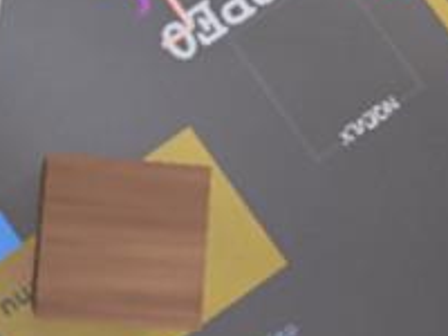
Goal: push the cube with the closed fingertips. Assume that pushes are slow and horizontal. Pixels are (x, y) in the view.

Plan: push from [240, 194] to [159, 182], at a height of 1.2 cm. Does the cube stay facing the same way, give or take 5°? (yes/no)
no
